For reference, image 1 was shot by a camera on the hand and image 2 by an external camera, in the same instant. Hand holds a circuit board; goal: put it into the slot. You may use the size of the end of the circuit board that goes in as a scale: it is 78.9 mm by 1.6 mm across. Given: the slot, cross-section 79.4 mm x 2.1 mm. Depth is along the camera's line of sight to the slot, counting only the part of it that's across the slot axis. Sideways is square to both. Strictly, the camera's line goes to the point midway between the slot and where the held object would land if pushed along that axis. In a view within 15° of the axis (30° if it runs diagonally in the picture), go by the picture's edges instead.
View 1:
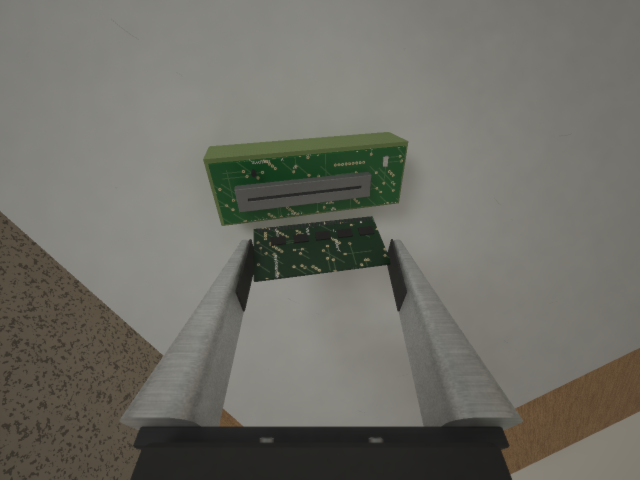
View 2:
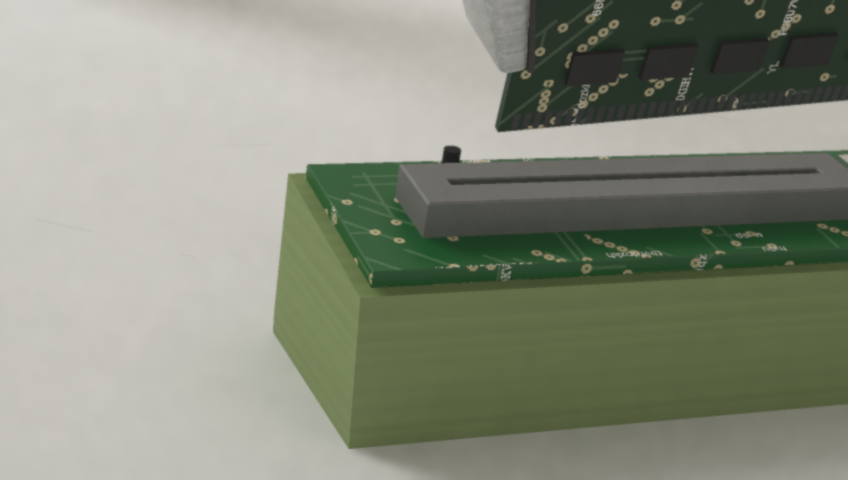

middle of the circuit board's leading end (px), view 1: [314, 223]
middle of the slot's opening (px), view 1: [306, 193]
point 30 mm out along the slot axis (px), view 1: [315, 212]
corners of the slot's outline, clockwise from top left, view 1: [249, 198], [359, 186], [359, 188], [250, 201]
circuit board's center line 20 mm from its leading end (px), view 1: [319, 245]
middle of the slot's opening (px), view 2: [642, 175]
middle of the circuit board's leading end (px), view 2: [699, 111]
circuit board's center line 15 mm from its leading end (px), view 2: [722, 44]
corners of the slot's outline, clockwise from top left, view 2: [454, 179], [811, 168], [816, 172], [458, 184]
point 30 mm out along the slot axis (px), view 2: [674, 28]
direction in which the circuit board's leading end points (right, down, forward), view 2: [-0.15, 0.72, 0.68]
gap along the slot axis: 19.2 mm
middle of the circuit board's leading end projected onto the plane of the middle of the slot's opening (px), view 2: [677, 206]
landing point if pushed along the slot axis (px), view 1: [309, 210]
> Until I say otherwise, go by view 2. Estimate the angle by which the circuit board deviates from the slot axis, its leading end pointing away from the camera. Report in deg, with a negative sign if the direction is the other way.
+14.9
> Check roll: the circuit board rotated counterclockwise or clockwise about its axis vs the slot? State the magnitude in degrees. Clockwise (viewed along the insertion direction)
1.1 degrees counterclockwise
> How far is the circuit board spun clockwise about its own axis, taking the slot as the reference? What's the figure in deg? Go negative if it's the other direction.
-1.1
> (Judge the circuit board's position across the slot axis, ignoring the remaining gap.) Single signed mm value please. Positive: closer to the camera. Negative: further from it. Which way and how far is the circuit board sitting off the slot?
10.5
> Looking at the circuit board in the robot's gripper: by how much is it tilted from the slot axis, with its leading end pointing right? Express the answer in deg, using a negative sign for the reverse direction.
-4.7
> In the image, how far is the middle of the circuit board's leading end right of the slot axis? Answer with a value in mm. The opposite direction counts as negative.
+7.6
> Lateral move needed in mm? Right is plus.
-7.6 mm
